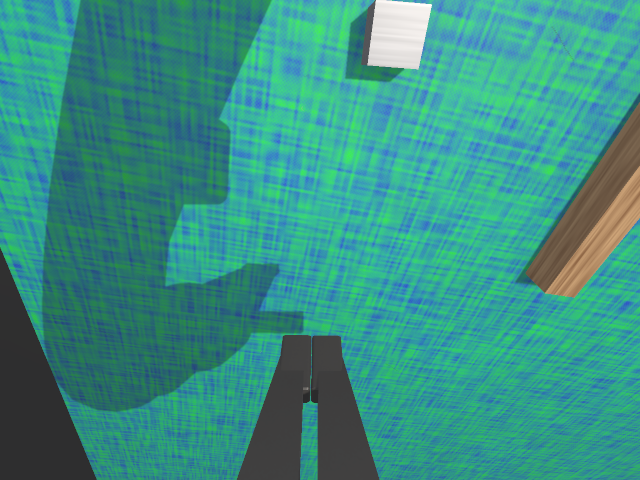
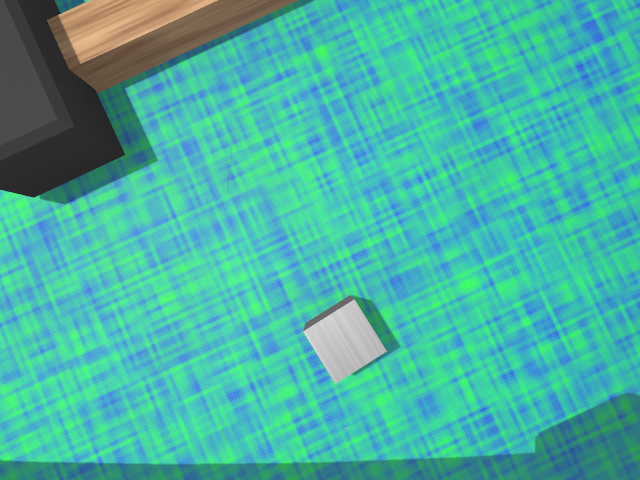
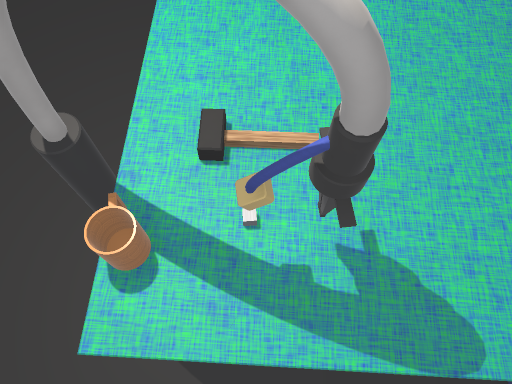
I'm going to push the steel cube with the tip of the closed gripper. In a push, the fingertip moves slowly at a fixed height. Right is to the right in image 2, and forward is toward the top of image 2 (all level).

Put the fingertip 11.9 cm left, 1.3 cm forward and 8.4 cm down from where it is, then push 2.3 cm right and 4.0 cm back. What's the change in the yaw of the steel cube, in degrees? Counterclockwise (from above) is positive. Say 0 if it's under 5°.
-54
